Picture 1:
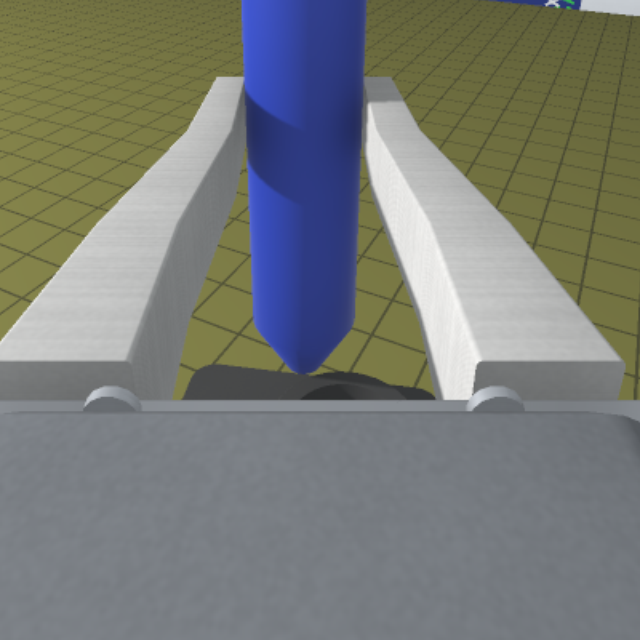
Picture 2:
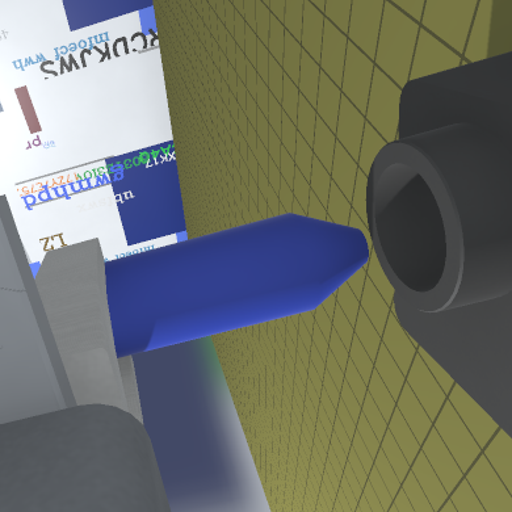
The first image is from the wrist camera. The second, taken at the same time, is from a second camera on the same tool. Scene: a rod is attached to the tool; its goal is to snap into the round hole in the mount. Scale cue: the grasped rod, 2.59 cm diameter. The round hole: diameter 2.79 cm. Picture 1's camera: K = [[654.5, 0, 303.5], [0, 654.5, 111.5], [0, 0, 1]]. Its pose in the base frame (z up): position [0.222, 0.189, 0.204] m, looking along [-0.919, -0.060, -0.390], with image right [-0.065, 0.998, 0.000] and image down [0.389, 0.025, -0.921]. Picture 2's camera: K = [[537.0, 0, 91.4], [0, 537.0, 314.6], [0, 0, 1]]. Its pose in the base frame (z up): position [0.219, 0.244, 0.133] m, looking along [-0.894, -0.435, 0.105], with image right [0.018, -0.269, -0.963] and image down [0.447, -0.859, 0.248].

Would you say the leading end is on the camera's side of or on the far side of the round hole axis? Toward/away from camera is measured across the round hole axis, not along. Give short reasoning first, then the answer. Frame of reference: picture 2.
Picture 2: leading end at (360, 246), round hole at (406, 228)
Picture 1: leading end at (303, 360), round hole at (344, 429)
Let g be the gap along the axis, d the offset away from picture 2's camera, and s the offset downward in picture 2
s ≈ 1.2 mm
In picture 2 it looks 10.7 mm out along the axis: 0.9 g + 0.43 d = 10.7
In picture 1 it looks -11.4 mm across the axis (right is positive): -0.45 d - 0.89 s = -11.4
Solving: g = 0.9 mm, d = 23.0 mm
=> far side
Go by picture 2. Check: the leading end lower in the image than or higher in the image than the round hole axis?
lower
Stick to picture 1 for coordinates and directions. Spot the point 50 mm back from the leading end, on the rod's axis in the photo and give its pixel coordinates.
(303, 195)
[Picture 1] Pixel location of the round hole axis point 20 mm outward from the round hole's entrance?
(347, 364)
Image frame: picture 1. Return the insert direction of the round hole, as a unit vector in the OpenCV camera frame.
[0.00, 0.92, 0.39]
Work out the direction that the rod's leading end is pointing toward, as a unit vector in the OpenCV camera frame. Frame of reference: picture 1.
[0.00, 0.92, 0.39]
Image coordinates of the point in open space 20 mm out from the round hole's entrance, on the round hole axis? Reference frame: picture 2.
(312, 253)
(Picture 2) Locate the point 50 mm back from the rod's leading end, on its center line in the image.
(168, 295)
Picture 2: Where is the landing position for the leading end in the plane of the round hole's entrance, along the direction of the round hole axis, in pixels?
(364, 244)
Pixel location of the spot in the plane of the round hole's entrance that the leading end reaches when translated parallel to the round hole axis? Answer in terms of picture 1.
(303, 364)
